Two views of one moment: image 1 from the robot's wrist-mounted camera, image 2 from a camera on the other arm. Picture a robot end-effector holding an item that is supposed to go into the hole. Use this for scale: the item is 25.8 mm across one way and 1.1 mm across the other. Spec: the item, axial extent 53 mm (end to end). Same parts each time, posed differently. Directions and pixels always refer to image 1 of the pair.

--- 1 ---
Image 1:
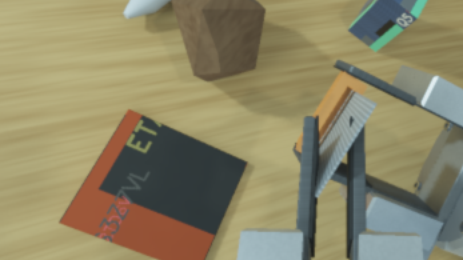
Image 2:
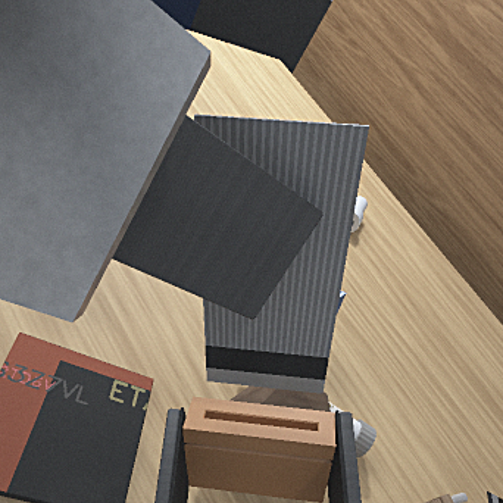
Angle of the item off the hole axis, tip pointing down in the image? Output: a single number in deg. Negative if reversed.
0
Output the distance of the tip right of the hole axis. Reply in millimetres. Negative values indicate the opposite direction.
0
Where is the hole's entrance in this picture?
x=331, y=117

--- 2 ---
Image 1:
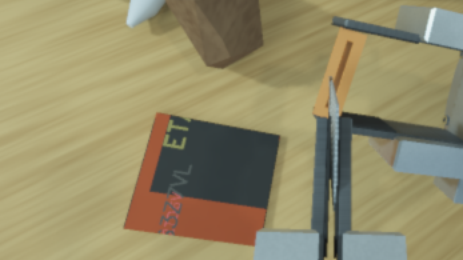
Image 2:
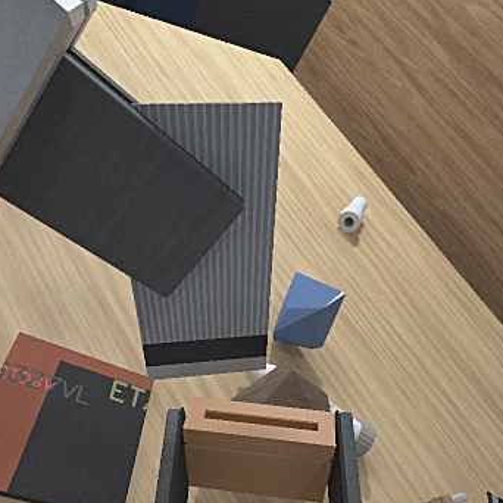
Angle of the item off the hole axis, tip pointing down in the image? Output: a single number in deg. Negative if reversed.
-1
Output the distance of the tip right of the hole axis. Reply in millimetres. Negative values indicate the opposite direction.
-4
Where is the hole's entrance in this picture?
x=339, y=75

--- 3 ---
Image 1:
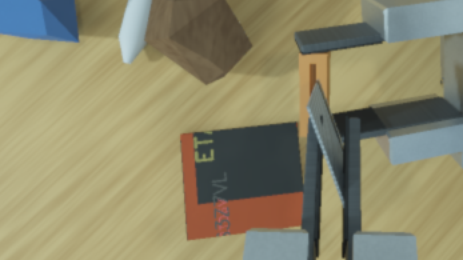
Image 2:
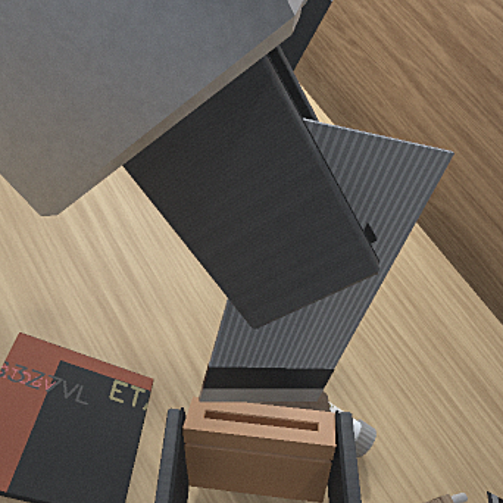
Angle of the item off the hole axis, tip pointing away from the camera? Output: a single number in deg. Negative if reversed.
14
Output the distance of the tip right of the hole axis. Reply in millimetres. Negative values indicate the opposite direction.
7
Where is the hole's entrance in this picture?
x=313, y=97

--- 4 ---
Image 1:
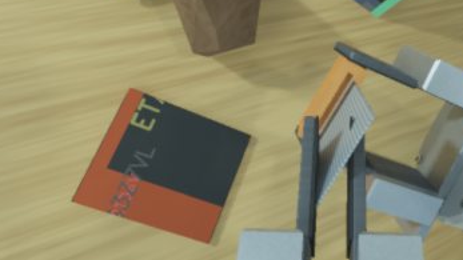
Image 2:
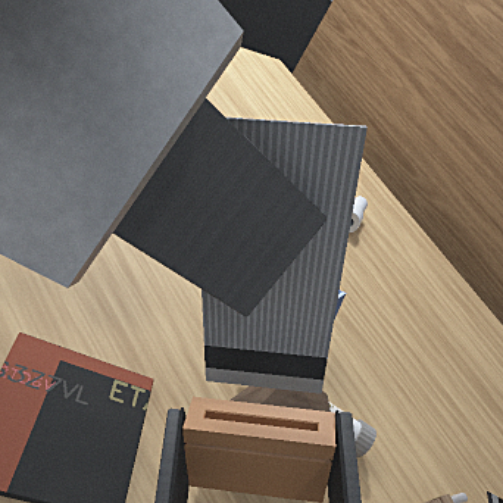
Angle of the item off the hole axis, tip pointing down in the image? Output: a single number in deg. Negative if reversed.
0
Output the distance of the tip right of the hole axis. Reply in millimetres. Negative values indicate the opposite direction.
0
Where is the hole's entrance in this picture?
x=332, y=104
